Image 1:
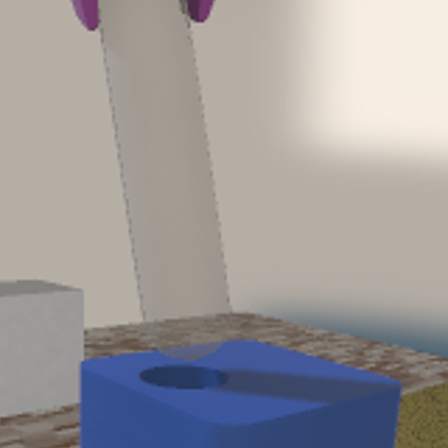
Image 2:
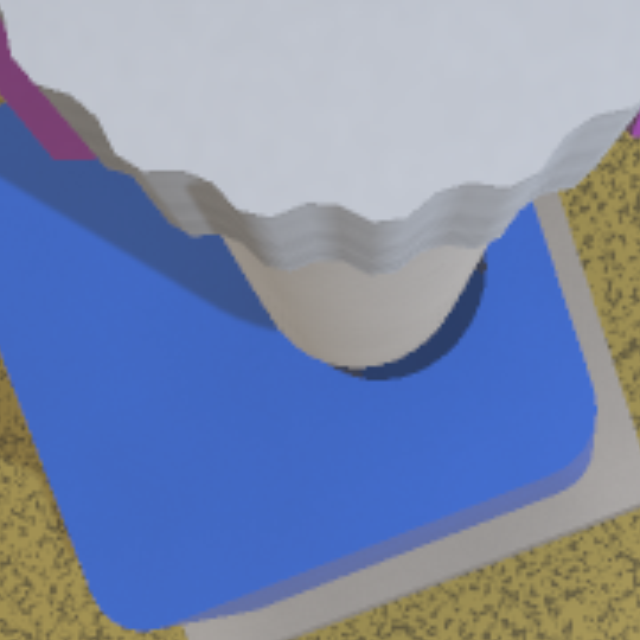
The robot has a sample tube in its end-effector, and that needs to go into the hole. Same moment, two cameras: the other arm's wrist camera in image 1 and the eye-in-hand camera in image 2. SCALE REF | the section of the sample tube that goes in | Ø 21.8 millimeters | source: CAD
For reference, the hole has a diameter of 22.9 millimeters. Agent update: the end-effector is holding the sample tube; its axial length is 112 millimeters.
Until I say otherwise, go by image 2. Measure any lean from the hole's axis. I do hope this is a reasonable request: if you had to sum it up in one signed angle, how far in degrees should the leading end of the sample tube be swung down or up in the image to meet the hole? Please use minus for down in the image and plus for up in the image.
-3°

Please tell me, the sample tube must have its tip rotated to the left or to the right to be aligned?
To the right.

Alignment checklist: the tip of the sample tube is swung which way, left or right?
left

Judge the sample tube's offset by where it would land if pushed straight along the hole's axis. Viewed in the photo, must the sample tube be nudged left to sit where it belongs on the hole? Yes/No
No

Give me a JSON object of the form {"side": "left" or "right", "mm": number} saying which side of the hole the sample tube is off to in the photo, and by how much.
{"side": "left", "mm": 2}
